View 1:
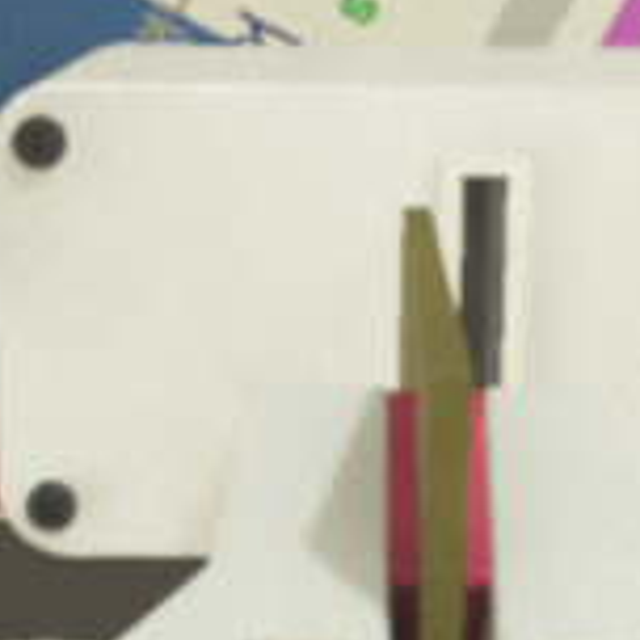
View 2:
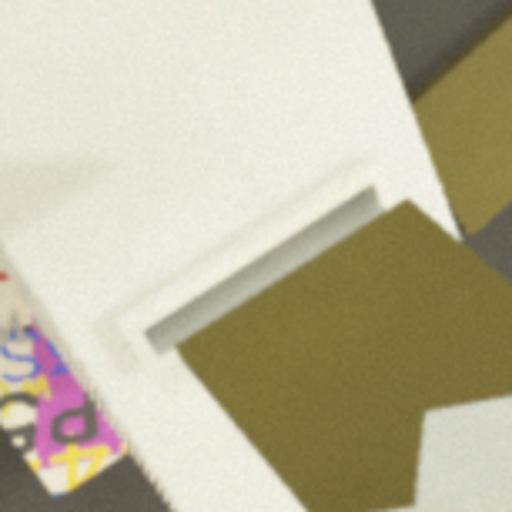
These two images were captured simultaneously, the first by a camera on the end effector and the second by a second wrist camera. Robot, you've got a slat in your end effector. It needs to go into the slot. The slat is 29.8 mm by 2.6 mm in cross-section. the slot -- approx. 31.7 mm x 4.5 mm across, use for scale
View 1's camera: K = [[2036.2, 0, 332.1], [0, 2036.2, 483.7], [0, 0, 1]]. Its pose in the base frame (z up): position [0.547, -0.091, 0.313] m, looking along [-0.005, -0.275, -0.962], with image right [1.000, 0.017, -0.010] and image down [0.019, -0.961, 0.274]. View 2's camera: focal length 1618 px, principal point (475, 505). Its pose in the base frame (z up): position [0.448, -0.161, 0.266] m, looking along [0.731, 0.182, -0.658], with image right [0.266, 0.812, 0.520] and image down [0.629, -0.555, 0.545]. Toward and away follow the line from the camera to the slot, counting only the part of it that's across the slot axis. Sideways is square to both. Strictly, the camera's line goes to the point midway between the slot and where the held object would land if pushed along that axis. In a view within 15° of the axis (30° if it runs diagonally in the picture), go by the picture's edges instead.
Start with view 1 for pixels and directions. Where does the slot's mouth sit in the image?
(481, 336)
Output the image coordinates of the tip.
(411, 367)
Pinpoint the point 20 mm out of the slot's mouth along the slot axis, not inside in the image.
(494, 383)
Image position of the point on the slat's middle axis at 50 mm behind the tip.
(432, 528)
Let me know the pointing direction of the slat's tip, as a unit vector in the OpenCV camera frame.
[0.01, -0.27, 0.96]
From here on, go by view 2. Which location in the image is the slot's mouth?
(266, 269)
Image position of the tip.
(295, 278)
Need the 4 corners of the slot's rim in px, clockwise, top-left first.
(141, 331), (373, 182), (385, 211), (158, 358)
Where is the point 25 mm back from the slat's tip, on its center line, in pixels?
(412, 395)
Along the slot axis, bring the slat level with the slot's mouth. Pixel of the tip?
(242, 223)
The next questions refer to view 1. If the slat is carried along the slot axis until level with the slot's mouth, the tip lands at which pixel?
(407, 337)
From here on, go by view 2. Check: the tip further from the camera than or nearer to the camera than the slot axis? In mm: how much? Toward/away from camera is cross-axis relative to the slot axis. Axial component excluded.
Nearer, 7.0 mm
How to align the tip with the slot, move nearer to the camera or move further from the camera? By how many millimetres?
Further, 7.0 mm
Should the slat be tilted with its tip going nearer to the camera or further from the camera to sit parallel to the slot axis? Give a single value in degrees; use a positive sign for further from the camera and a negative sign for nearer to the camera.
0
